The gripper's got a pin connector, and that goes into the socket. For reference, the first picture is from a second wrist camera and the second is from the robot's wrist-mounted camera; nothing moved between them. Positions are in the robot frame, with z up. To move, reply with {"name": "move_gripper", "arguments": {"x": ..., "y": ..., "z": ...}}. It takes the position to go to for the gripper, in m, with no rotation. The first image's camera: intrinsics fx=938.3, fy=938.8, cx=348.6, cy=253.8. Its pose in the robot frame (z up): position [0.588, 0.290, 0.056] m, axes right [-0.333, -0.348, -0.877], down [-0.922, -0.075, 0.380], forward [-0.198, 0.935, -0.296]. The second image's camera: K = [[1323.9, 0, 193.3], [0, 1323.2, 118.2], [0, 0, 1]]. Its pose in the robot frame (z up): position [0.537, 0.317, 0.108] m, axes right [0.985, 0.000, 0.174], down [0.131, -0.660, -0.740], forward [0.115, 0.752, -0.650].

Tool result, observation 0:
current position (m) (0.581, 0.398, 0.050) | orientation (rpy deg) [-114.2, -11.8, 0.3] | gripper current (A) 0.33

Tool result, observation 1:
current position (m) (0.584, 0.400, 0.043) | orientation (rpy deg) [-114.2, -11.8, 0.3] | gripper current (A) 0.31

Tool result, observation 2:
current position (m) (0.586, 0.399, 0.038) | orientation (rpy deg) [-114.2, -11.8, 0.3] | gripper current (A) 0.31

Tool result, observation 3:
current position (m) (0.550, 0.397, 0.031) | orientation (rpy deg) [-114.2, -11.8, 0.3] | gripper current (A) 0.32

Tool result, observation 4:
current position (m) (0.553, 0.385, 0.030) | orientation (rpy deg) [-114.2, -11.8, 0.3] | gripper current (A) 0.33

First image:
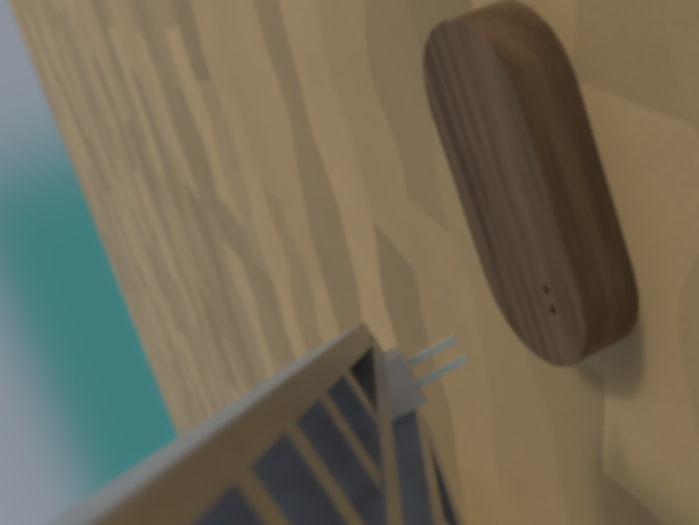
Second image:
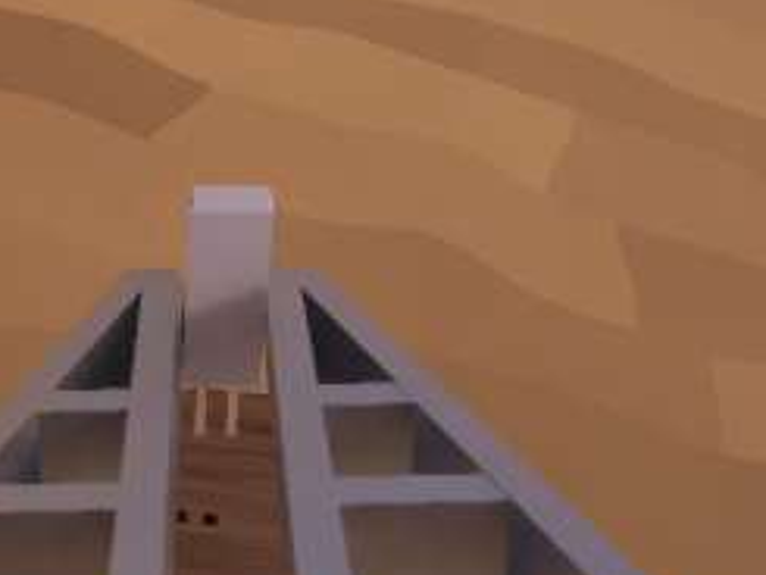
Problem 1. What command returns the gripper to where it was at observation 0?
{"name": "move_gripper", "arguments": {"x": 0.581, "y": 0.398, "z": 0.050}}
